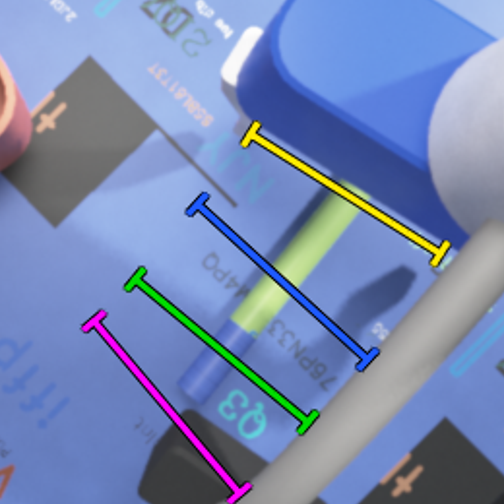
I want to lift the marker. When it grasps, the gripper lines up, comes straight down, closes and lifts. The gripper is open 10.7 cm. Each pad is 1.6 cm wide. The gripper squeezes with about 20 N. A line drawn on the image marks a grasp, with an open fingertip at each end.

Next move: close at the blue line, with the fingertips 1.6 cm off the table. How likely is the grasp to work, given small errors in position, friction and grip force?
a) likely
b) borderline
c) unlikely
c
